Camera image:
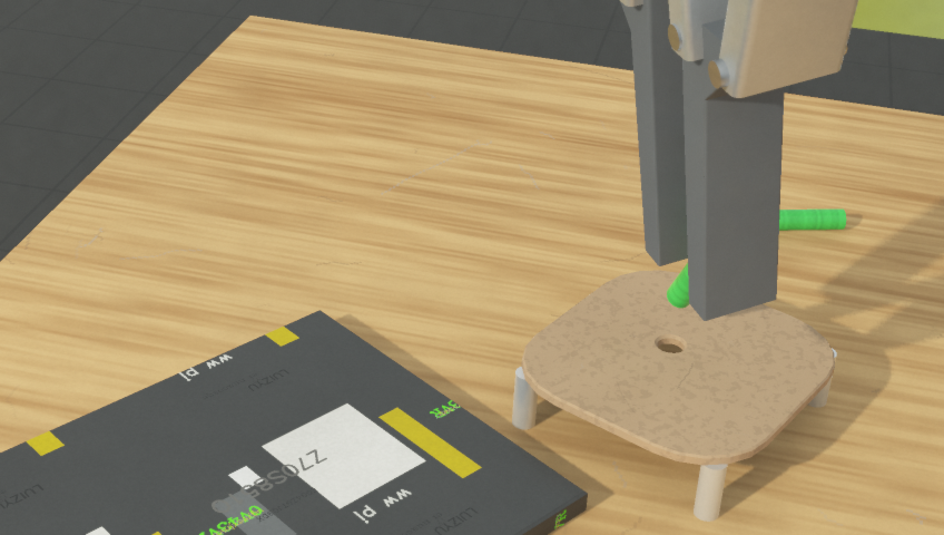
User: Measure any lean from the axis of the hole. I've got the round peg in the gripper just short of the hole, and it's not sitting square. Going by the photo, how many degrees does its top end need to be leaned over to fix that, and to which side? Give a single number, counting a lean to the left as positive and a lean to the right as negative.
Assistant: 15°

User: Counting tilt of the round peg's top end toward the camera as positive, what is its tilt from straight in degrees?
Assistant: 28°

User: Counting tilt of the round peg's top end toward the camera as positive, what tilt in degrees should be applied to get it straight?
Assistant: -28°

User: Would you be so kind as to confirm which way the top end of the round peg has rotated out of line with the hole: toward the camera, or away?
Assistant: Toward
